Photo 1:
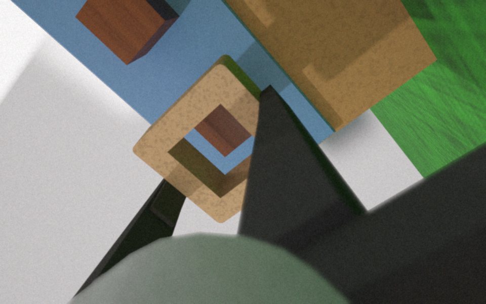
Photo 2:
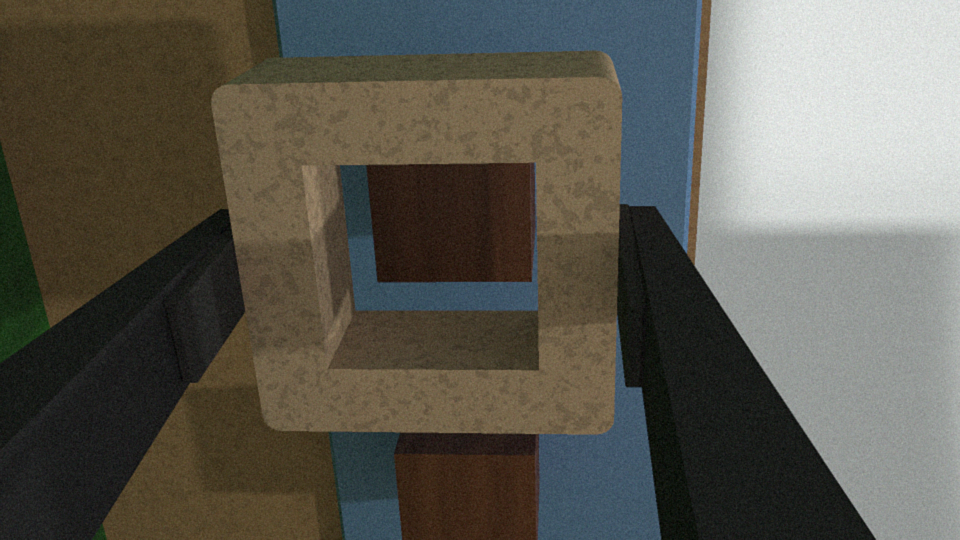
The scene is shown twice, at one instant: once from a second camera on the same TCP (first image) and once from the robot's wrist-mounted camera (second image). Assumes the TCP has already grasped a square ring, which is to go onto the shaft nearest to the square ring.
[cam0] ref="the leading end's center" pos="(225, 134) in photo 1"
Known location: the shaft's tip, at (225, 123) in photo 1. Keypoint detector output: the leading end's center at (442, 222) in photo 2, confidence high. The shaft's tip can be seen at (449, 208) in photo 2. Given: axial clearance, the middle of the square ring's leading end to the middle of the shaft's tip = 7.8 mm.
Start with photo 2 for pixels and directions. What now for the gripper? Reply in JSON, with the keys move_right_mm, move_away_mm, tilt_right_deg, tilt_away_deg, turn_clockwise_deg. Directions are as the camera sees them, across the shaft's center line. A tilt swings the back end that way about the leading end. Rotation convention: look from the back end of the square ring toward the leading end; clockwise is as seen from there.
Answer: {"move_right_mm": 0.3, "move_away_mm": 1.1, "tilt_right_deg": 0, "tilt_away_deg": 0, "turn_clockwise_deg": 0}
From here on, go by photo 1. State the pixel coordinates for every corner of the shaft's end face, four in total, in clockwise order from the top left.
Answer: (186, 121), (225, 84), (264, 125), (225, 157)
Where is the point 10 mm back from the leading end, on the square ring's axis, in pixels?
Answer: (221, 149)
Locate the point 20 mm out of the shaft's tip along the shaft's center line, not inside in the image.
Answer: (218, 149)
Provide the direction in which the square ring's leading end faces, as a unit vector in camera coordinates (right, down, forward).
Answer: [0.05, -0.47, 0.88]
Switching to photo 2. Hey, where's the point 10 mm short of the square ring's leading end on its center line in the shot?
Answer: (430, 257)
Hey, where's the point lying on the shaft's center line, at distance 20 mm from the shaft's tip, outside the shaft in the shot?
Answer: (427, 276)
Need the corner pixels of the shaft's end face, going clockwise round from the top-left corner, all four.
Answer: (362, 131), (529, 128), (531, 282), (377, 282)
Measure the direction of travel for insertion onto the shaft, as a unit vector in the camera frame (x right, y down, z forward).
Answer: [0.07, -0.40, 0.91]
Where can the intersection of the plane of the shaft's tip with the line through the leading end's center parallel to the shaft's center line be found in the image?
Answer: (450, 199)
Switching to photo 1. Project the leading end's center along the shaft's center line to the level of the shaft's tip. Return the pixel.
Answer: (227, 125)
